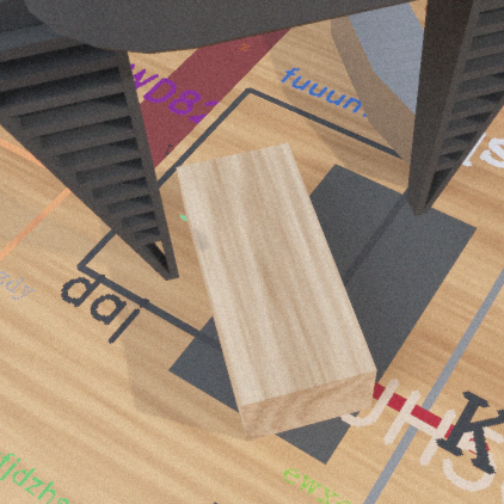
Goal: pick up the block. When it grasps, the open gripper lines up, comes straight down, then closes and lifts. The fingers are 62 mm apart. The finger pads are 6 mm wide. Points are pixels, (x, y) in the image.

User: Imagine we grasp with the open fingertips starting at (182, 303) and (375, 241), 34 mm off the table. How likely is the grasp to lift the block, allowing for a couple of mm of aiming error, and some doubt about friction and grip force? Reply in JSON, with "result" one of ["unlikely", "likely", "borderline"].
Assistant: {"result": "unlikely"}
